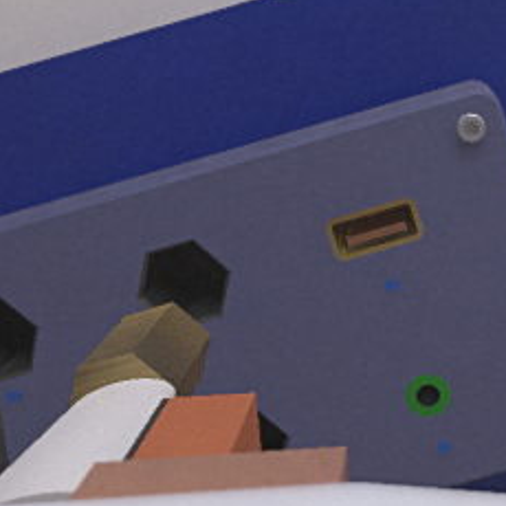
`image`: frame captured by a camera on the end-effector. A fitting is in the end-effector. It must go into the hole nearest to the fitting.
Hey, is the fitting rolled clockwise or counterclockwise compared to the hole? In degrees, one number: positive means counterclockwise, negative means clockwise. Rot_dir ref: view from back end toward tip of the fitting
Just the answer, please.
0
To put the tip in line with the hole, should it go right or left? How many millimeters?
Left, 4 mm
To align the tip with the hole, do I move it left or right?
Left
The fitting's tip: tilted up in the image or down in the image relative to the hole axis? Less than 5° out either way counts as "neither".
neither
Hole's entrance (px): (183, 285)
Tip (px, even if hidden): (165, 346)
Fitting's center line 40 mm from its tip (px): (61, 488)
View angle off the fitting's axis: 23°
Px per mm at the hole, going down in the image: 6.2
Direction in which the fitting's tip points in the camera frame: [-0.08, -0.22, 0.97]
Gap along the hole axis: 29 mm
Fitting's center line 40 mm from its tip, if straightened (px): (59, 488)
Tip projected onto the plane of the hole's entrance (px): (210, 285)
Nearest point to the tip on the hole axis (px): (132, 346)
